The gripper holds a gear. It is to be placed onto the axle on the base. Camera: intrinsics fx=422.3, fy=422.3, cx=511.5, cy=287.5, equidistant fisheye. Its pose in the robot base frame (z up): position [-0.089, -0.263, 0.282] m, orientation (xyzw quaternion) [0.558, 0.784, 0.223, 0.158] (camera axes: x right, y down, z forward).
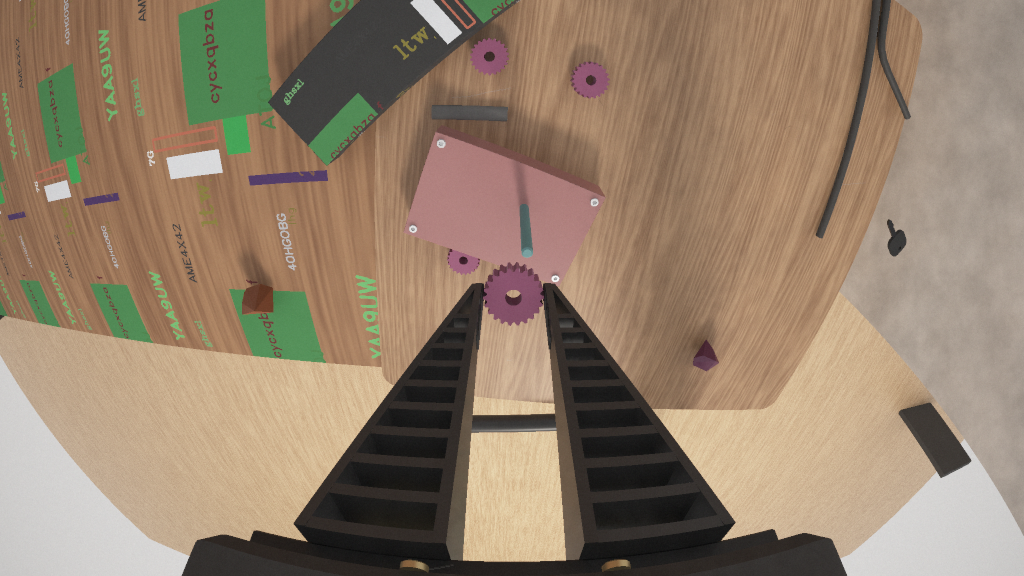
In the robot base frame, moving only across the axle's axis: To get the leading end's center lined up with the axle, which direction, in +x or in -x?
+x
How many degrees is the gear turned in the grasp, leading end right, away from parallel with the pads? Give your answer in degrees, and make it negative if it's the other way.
-0.2
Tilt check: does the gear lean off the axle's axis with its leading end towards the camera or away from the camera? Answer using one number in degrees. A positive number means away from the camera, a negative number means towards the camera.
13.6
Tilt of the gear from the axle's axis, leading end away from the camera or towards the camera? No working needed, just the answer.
Away
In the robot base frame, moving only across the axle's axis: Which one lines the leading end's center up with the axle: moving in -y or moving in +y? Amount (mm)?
+y, 7.8 mm
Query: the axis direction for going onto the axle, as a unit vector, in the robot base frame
[0.00, 0.00, -1.00]
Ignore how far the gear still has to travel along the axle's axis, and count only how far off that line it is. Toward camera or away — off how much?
4.5 mm toward the camera.
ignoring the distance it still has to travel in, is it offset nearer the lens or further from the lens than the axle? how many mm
nearer the lens, 4.5 mm
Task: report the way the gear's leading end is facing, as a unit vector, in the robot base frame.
[0.22, 0.07, -0.97]
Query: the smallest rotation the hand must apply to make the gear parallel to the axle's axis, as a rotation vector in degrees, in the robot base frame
[-4, 13, 0]
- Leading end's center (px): (513, 290)
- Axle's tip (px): (527, 253)
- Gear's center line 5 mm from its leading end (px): (513, 294)
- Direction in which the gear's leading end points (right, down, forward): [0.00, -0.31, 0.95]
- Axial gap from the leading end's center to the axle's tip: 39.9 mm
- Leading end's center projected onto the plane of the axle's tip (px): (513, 245)
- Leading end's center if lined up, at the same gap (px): (530, 298)
